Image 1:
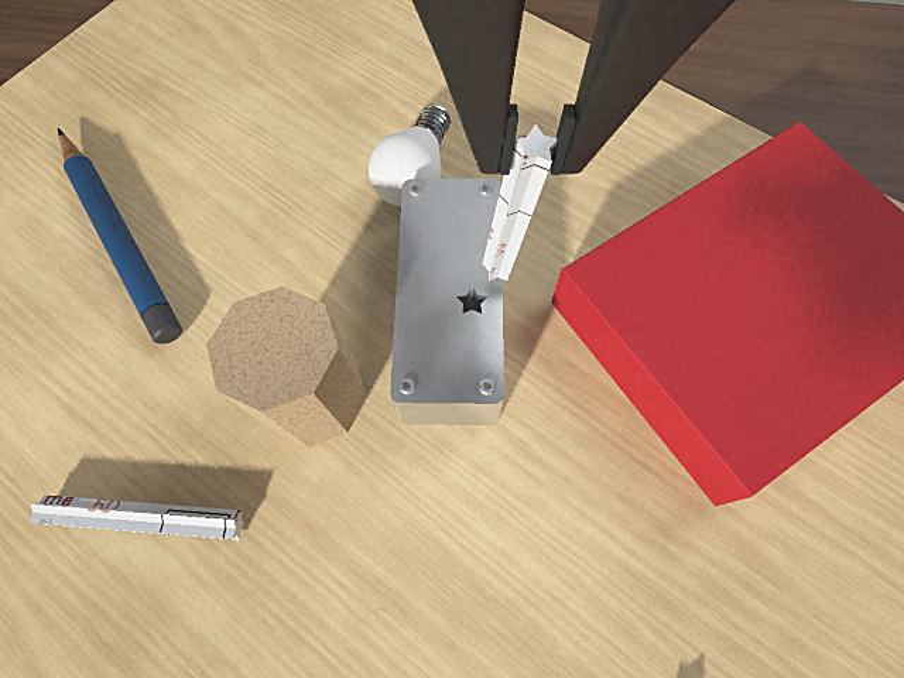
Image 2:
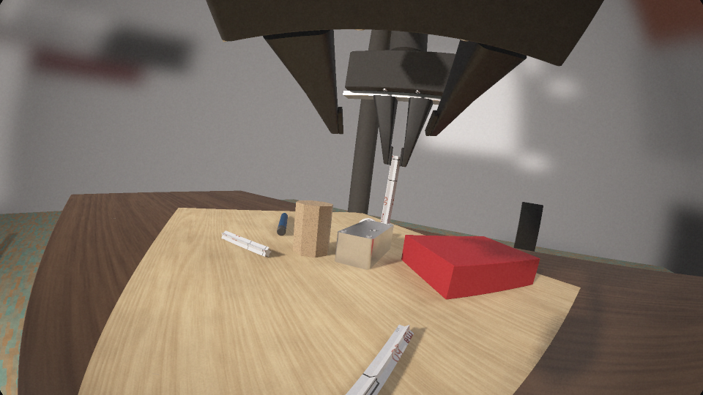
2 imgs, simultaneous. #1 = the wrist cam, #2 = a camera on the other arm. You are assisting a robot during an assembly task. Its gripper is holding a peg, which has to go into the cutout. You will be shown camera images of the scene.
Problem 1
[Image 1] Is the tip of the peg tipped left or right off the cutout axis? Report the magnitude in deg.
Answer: 5° left
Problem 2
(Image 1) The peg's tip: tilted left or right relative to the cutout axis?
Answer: Left
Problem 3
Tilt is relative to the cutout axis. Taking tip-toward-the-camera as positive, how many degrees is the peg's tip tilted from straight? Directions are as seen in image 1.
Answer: -5 degrees
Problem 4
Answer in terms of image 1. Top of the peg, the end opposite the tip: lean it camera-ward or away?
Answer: Away
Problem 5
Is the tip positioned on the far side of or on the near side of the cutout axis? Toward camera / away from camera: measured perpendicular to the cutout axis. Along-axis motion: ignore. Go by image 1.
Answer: Far side
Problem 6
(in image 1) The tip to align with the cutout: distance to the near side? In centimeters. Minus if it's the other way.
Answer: +0.87
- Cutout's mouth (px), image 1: (472, 301)
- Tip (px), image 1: (497, 268)
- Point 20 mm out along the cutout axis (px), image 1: (472, 275)
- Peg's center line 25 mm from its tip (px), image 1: (507, 237)
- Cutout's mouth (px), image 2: (374, 230)
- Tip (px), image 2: (384, 222)
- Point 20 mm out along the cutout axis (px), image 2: (376, 212)
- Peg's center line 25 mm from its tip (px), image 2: (388, 200)
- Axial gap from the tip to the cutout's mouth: 0.88 cm
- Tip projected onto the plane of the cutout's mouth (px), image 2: (383, 230)
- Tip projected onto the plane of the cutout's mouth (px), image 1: (496, 280)
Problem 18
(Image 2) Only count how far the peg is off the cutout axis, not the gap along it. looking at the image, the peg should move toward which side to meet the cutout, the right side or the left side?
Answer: the left side
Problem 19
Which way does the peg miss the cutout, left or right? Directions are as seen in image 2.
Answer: right
